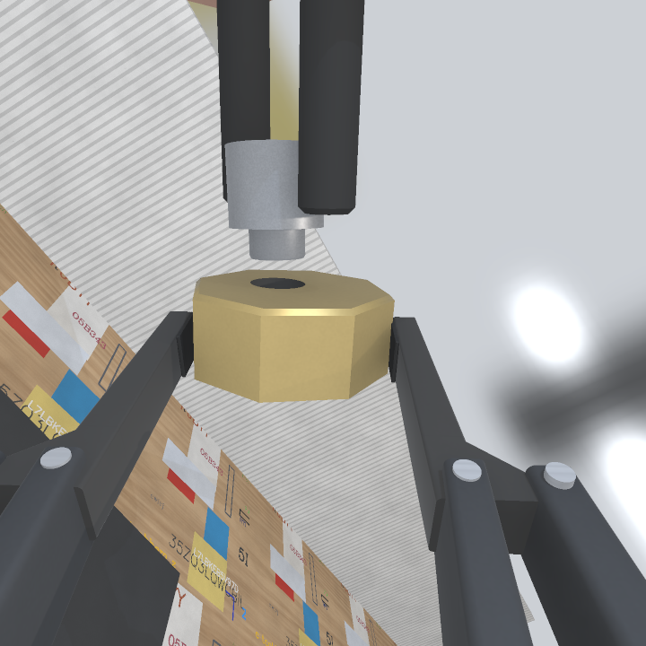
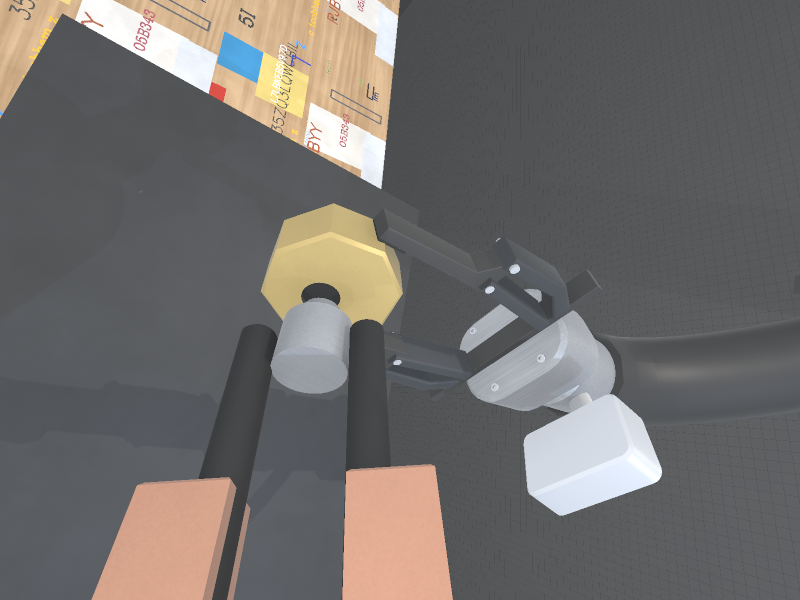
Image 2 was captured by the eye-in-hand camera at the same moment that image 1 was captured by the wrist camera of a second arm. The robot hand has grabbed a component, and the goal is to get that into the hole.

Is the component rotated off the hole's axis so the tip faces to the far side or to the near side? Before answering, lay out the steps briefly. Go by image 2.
If it were straight, the component would be seen about 43° from end-on
It's seen about 45° from end-on
Its tail end leans 45 - 43 = 2° to the far side, so its tip points to the near side
Answer: Near side
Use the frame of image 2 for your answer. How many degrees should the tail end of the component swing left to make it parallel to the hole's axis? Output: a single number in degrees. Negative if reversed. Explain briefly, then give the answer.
Tip at x=321, y=311
20 mm back along its center line: x=313, y=350
If it were straight, that would be at x=317, y=349
The difference has a component of 3.4 px left
At about 2.86 px/mm, that's 3.4 / 2.86 = 1.2 mm
Its tail end leans asin(1.2 / 20) = 3° that way, so its tip points right
Answer: -3
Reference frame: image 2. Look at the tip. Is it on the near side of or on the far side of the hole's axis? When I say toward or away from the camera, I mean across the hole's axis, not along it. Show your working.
Image 2: tip at x=321, y=311, hole at x=320, y=297
Image 1: tip at x=277, y=257, hole at x=277, y=283
Let g be the gap along the axis, d the offset away from image 2's camera, and s the offset to the right in image 2
s ≈ 0.8 mm
In image 2 it looks 5.3 mm out along the axis: 0.66 g + 0.75 d = 5.3
In image 1 it looks 7.1 mm out along the axis: 0.98 g - 0.07 d - 0.18 s = 7.1
Solving: g = 7.4 mm, d = 0.5 mm
Answer: Far side
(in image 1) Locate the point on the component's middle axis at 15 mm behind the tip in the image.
x=276, y=202
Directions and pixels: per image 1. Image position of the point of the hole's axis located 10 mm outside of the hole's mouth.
x=278, y=247
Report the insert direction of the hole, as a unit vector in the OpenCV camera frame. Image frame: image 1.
[-0.05, 0.96, 0.27]
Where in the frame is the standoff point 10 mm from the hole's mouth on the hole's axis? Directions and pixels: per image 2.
x=318, y=314
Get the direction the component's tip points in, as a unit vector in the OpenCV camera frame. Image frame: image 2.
[0.00, -0.68, 0.73]
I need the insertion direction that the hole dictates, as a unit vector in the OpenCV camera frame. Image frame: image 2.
[-0.07, -0.66, 0.75]
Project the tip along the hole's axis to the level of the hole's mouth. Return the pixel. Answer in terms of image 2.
x=322, y=299
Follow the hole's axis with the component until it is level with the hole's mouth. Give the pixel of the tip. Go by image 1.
x=276, y=283
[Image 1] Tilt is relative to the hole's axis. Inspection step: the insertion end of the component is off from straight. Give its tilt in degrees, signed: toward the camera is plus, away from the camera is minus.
2°
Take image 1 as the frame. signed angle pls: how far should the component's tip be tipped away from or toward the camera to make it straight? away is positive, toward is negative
+2°
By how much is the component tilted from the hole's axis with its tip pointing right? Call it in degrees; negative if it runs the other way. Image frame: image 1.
3
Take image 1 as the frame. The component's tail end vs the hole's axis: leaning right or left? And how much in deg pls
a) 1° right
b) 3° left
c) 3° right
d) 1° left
b
